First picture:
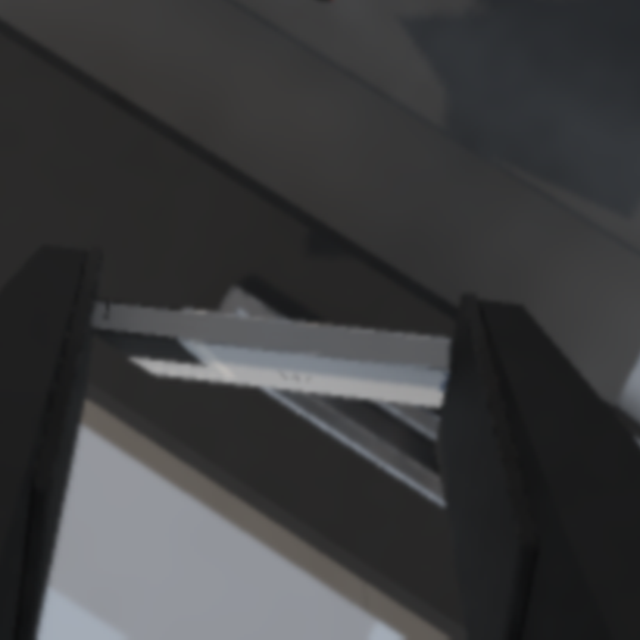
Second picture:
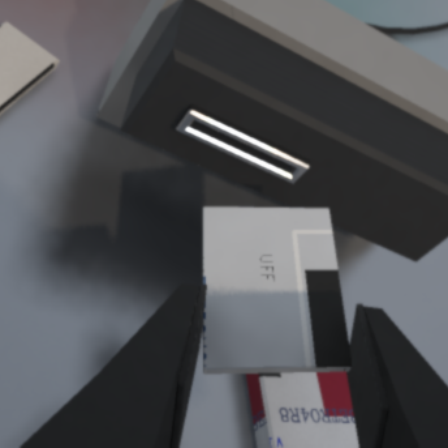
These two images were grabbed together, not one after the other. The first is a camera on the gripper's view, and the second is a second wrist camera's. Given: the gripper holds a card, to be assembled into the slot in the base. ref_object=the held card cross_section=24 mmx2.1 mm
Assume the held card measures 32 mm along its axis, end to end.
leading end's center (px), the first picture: (296, 377)
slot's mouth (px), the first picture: (346, 399)
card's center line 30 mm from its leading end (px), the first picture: (270, 337)
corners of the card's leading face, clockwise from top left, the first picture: (157, 348), (442, 381), (440, 407), (153, 374)
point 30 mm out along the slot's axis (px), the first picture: (380, 397)
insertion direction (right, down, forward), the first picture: [-0.04, 0.29, 0.96]
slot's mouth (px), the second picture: (244, 149)
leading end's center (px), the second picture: (266, 210)
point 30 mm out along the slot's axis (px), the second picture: (230, 270)
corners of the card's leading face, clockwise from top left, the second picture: (203, 206), (328, 207), (326, 214), (203, 212)
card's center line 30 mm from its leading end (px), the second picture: (277, 358)
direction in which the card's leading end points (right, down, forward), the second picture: [-0.07, -0.73, 0.68]
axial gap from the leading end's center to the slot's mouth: 14.5 mm
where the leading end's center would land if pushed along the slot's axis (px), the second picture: (270, 156)
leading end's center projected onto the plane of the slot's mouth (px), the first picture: (287, 380)

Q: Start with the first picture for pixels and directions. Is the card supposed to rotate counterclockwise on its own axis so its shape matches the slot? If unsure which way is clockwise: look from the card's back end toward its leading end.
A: no

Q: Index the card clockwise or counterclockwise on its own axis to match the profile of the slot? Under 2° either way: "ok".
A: clockwise

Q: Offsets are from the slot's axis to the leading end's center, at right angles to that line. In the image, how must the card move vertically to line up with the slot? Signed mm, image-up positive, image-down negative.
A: -1.7 mm

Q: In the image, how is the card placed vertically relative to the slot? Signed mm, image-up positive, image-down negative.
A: +1.7 mm

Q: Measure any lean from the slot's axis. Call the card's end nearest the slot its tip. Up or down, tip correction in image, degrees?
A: Up 4.0°

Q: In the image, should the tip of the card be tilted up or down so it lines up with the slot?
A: up

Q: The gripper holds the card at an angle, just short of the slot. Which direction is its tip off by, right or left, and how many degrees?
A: Right, 6.6 degrees

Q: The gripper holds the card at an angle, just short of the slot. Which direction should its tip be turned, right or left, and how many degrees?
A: Left, 6.6 degrees
